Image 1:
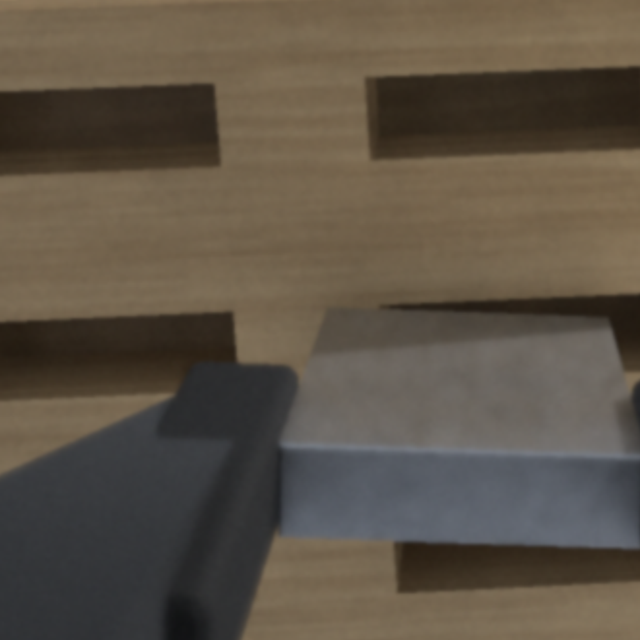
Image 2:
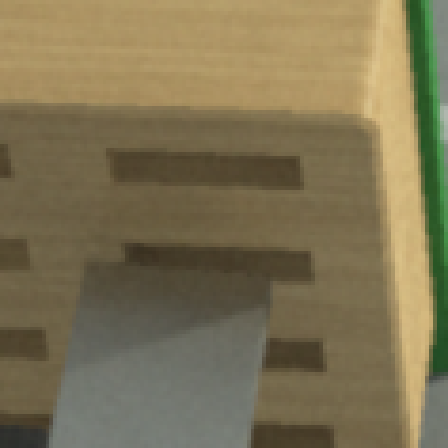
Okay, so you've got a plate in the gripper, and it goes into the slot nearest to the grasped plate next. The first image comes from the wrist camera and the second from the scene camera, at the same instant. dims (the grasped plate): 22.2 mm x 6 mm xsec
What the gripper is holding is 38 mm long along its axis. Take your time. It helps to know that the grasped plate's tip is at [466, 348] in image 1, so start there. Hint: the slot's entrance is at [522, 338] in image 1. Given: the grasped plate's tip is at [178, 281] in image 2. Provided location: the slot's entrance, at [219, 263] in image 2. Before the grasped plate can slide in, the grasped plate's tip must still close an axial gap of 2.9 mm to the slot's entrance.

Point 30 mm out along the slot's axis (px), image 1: [531, 442]
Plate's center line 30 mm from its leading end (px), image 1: [463, 457]
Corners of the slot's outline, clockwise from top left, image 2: [122, 243], [311, 250], [315, 283], [127, 276]
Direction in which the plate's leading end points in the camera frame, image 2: [0.06, -0.66, 0.75]
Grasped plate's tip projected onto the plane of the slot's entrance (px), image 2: [182, 261]
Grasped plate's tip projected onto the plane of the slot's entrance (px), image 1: [467, 339]

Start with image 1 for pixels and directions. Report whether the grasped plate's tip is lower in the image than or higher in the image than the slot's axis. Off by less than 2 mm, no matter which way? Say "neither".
neither

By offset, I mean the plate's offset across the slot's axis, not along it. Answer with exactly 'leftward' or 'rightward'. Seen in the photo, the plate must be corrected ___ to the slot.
rightward

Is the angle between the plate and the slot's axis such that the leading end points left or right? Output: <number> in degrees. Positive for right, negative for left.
0

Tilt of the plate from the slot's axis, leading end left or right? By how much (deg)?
0°

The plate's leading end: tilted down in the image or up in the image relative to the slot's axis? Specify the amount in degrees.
0°

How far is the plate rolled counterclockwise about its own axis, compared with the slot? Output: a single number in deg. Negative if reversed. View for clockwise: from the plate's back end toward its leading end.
-5

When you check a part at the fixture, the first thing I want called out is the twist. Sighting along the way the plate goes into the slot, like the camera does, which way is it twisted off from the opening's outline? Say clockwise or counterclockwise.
clockwise
